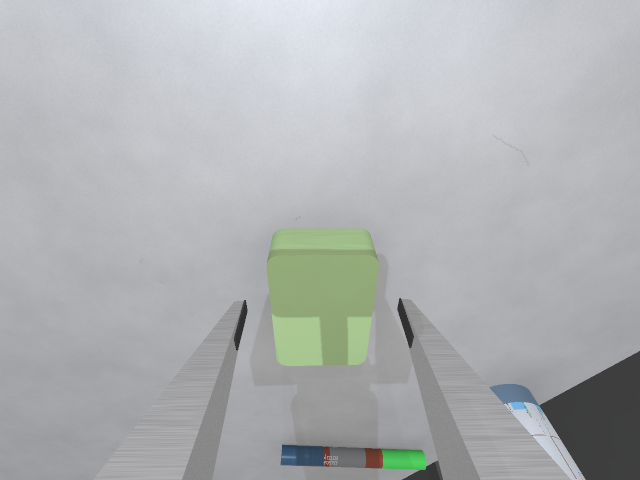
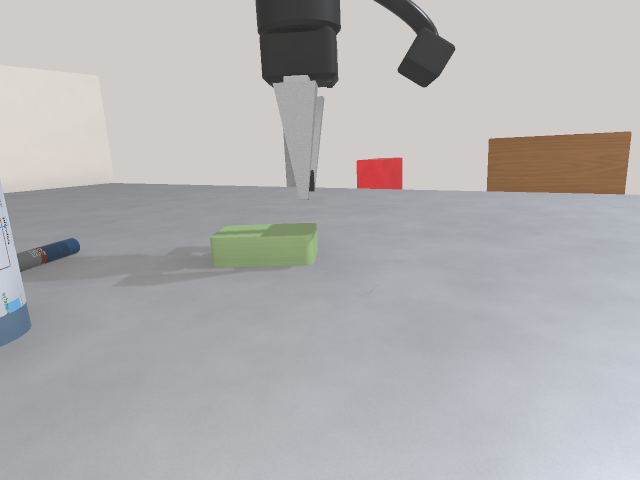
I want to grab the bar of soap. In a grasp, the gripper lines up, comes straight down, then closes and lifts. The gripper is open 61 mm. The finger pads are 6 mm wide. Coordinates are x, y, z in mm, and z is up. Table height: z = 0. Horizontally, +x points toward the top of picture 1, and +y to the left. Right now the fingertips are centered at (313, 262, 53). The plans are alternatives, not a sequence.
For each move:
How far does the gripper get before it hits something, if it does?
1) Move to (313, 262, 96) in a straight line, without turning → All the way
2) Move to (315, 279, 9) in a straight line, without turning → About 31 mm
